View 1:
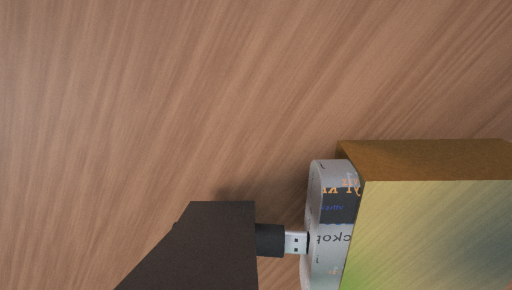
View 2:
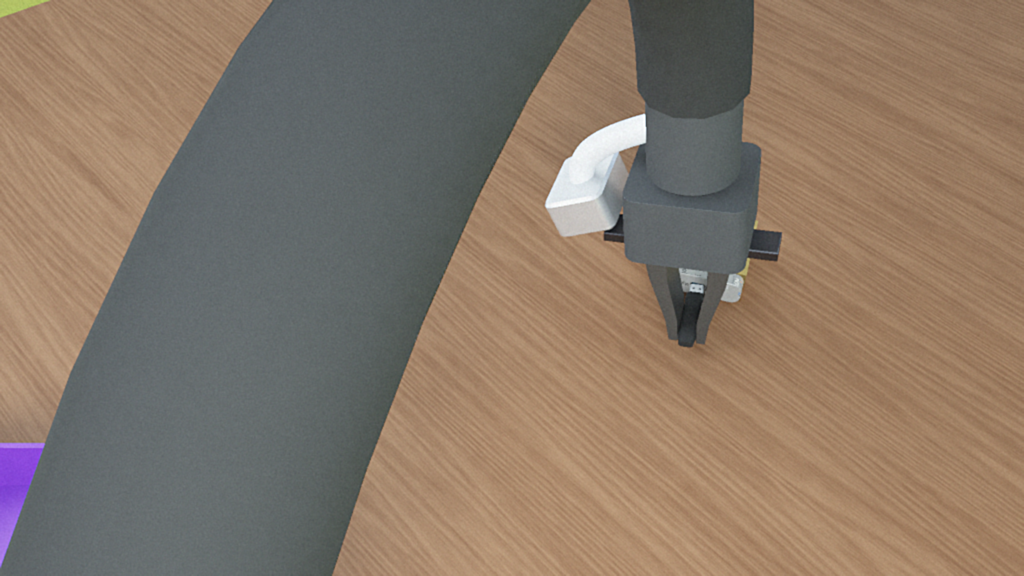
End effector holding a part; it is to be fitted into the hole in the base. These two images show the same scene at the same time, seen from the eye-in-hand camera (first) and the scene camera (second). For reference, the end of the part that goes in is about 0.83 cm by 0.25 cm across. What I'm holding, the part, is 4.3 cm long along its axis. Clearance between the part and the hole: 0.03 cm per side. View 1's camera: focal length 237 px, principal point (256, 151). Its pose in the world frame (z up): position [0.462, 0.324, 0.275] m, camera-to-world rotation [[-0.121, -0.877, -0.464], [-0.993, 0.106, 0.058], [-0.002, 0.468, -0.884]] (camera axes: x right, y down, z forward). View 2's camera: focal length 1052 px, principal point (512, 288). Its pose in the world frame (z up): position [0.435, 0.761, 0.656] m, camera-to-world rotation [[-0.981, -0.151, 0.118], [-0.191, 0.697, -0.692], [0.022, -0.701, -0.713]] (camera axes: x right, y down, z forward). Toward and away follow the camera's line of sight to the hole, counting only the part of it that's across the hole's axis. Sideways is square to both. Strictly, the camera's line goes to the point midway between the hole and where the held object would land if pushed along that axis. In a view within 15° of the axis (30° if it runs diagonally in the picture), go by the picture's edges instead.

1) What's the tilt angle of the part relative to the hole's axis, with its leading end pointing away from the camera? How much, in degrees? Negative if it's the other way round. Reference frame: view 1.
-6
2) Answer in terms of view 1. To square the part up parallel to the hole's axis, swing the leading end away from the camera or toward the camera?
away
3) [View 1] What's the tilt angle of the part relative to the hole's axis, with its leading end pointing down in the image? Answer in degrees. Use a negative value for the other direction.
4
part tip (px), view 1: (306, 242)
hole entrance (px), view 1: (307, 242)
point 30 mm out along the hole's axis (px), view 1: (210, 243)
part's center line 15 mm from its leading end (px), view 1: (258, 239)
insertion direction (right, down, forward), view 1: [1.00, -0.01, -0.01]
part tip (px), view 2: (697, 285)
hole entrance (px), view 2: (697, 285)
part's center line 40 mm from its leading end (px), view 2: (686, 340)
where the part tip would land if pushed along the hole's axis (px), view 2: (697, 285)
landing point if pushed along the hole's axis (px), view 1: (307, 242)
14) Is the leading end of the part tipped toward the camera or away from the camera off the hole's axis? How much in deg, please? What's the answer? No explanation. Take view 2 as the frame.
toward, 7°
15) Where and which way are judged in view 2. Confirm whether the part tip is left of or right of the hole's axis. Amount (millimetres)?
0.0 mm
